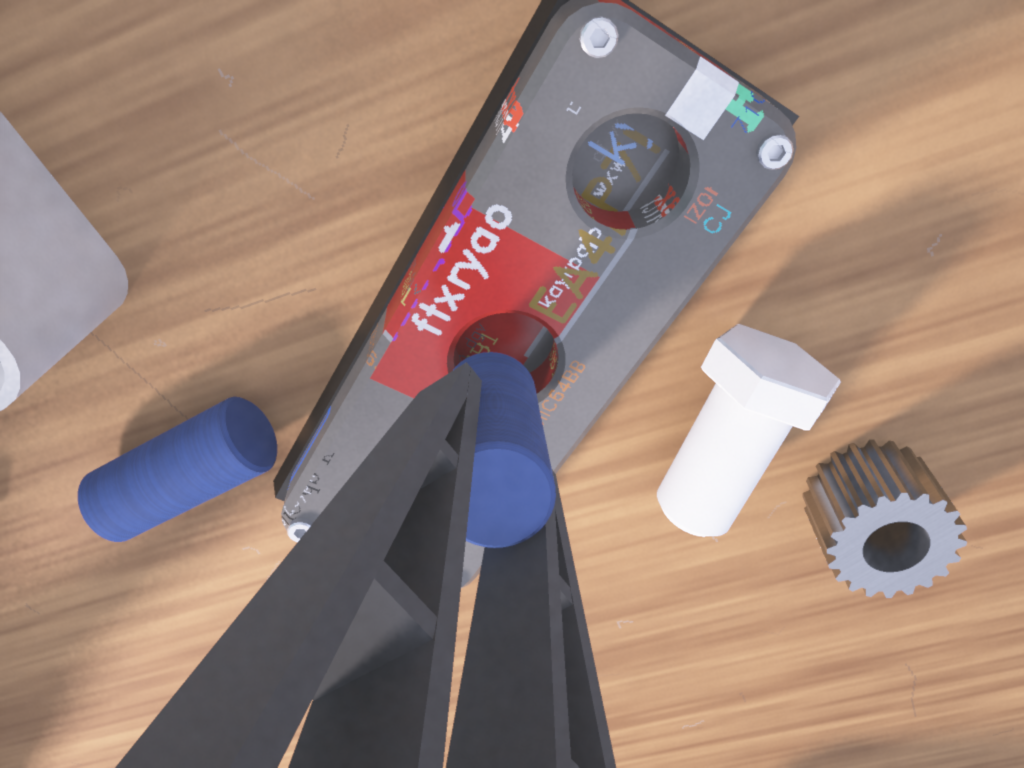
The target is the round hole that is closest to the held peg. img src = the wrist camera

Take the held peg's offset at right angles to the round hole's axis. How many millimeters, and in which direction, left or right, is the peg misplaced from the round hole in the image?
3.5 mm, left
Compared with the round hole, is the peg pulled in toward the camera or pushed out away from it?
Pushed out
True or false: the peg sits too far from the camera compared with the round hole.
True
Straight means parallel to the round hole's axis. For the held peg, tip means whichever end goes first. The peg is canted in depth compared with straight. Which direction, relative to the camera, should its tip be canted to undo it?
Toward the camera
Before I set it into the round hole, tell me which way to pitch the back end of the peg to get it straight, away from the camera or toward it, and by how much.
Away from the camera by 11.6°
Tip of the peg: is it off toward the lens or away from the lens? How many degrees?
Away from the lens, 11.6°
